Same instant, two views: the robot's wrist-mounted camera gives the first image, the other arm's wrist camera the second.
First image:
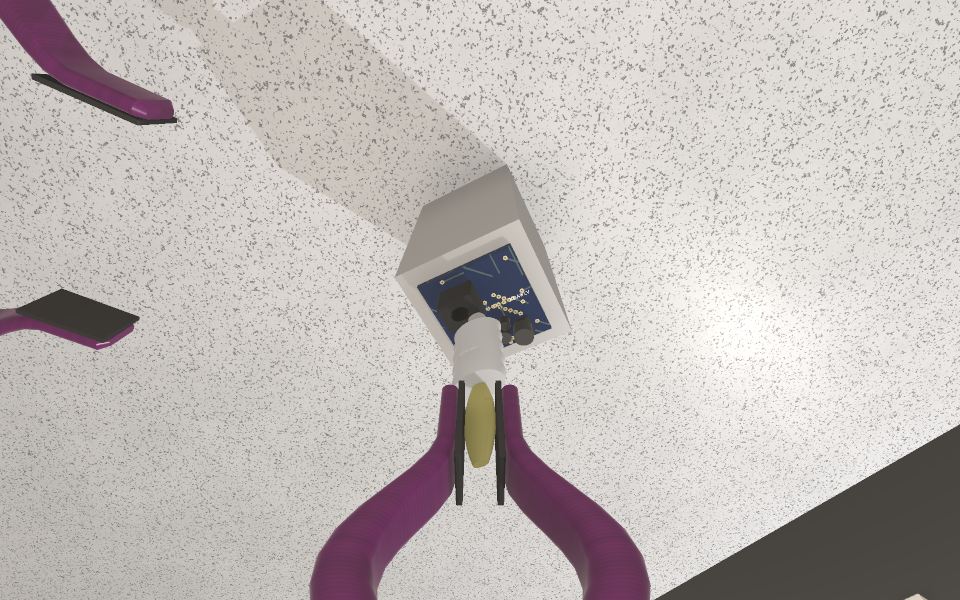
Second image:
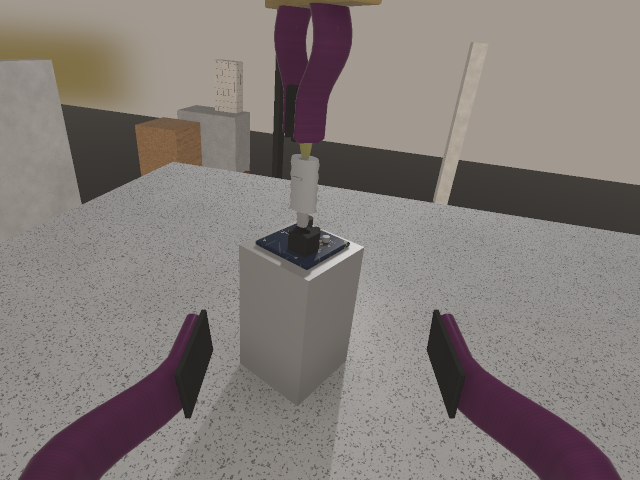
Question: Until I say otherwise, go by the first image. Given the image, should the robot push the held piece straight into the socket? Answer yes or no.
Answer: No. Move the held piece 6.1 mm to the left and 0.9 mm nearer to the camera. Then guide it straight in.
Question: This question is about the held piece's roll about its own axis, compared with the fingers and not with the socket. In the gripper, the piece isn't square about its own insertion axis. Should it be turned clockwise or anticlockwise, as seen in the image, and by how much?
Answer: clockwise, 28°
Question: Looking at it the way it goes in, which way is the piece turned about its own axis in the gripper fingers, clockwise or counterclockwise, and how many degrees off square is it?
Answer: 28° counterclockwise
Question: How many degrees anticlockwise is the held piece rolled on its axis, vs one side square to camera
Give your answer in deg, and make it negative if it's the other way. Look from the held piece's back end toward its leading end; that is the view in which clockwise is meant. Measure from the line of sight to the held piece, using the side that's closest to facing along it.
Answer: 26
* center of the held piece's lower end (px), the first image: (477, 317)
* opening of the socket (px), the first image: (460, 314)
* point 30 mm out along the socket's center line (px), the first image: (455, 366)
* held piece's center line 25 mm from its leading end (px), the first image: (478, 358)
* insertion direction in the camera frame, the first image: [0.01, -0.48, 0.88]
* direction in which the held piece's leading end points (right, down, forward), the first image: [-0.02, -0.46, 0.89]
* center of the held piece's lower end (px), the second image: (302, 225)
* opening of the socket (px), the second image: (304, 231)
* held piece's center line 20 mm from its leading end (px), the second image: (303, 191)
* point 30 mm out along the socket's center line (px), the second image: (308, 177)
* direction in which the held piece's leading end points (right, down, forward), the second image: [-0.06, 0.89, 0.45]
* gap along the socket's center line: 0.2 mm
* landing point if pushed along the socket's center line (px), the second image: (302, 226)
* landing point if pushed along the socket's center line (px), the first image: (477, 317)
